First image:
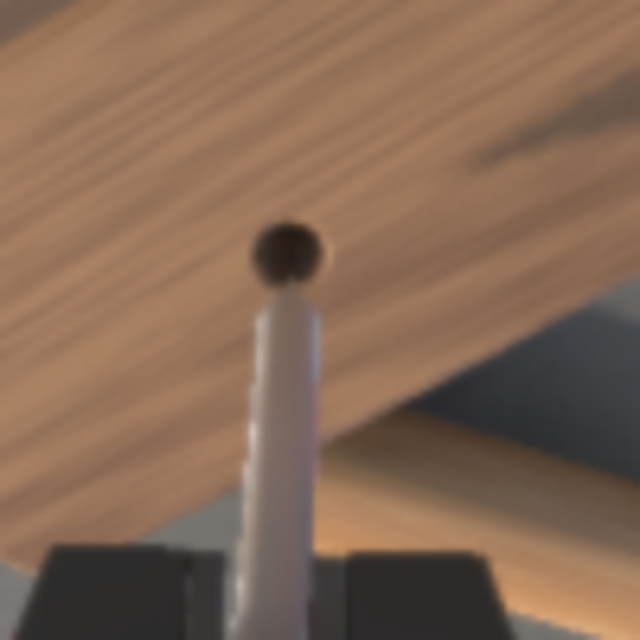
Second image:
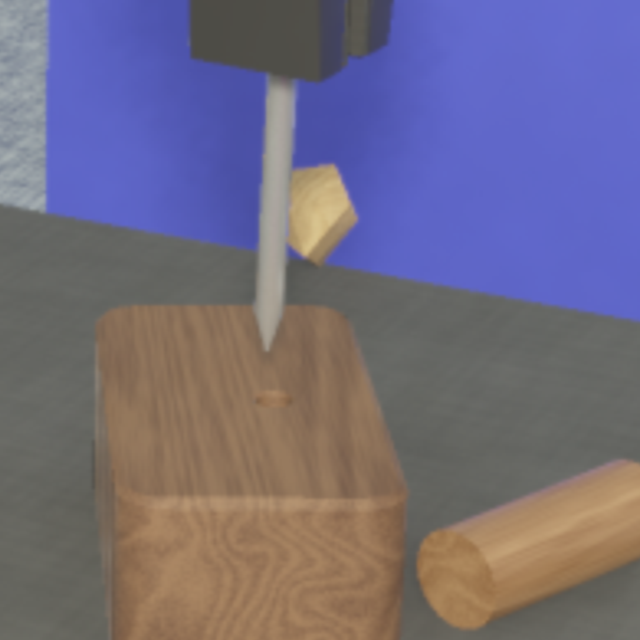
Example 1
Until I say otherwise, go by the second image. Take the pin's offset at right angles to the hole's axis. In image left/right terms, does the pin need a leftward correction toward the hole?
No
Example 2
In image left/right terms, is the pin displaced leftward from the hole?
Yes
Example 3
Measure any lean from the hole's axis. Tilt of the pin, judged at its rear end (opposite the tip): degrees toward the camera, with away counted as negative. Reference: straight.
2.2°
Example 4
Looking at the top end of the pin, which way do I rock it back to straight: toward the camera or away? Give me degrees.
Away from the camera, 2.2°
